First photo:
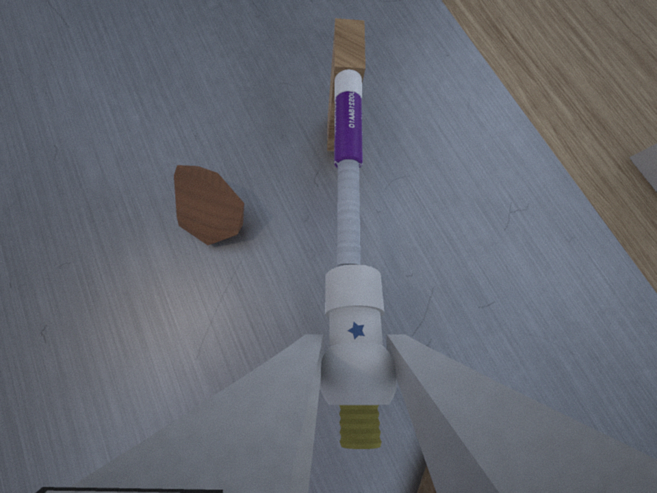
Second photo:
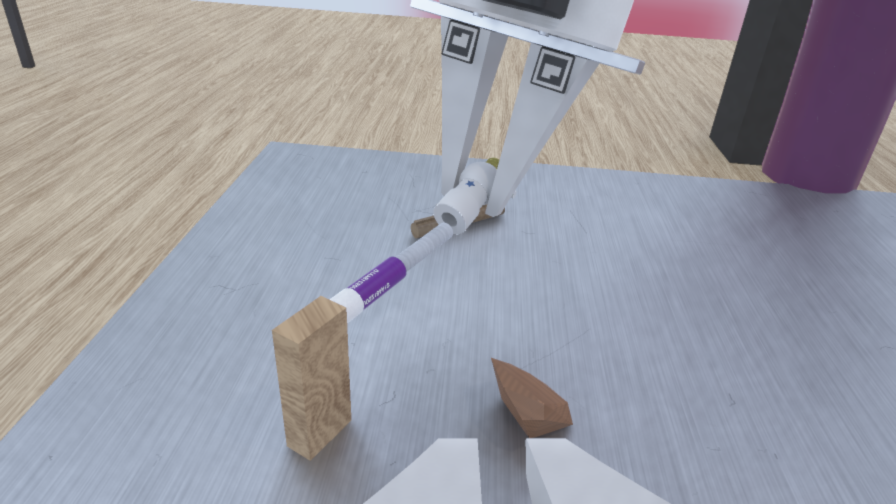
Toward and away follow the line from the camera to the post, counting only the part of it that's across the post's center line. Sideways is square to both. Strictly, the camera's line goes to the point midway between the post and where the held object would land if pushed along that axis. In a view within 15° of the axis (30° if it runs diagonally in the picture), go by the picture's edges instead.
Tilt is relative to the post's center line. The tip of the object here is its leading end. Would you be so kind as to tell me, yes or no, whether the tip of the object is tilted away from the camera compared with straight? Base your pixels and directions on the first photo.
Yes
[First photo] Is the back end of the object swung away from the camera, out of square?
No
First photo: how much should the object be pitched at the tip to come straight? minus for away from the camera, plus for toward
+15.0°
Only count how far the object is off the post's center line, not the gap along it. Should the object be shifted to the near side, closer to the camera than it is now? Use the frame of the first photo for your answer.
No
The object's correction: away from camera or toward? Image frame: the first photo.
Away from the camera.
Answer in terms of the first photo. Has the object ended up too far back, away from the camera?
No
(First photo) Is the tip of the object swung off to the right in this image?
No.
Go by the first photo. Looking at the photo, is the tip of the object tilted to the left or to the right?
To the left.
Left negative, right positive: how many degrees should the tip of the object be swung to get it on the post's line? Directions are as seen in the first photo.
2.0°
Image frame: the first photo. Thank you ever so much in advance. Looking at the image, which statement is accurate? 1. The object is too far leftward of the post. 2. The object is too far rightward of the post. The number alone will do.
2
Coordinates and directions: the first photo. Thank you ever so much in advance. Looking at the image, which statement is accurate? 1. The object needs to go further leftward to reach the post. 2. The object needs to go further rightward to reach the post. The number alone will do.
1
